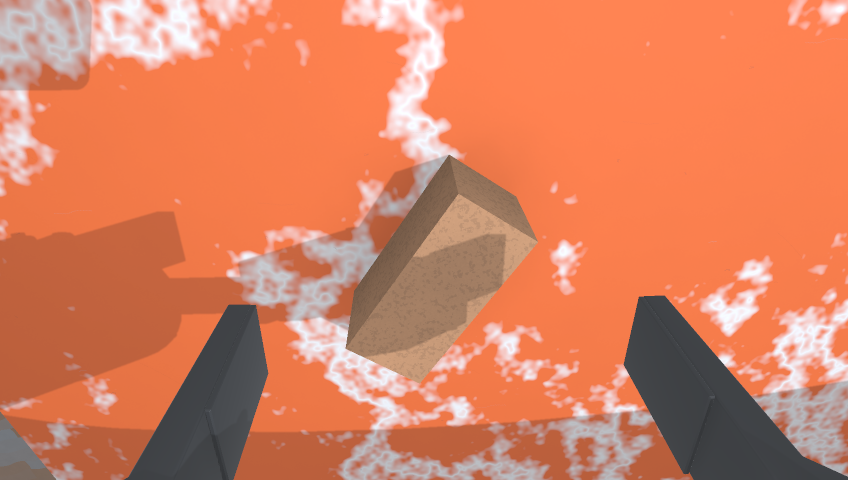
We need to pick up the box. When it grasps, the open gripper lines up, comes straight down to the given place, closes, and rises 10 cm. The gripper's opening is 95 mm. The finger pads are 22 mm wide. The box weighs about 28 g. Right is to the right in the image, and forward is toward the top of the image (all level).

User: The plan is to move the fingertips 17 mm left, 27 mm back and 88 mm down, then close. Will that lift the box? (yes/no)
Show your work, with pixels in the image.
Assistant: Open fingertips: [281, 259] and [503, 255]
Their height above the table: 10 mm
Way in: clear.
The fingers overlap it by 32 mm from their tips.
Width at the pads: 44 mm
Once gripped, the pads press on it head-on.
Weight: about 28 g
Center of mass: [434, 269], 0 mm horizontally from the middle of where it's gripped
The pads can hold that.
Answer: yes

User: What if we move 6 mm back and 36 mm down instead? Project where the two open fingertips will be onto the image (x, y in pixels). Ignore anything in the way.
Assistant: [291, 285] and [585, 279]

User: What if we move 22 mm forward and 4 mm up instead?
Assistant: [244, 274] and [654, 266]

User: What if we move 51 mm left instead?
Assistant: [56, 344] and [433, 335]

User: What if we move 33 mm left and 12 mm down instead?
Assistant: [152, 314] and [497, 307]
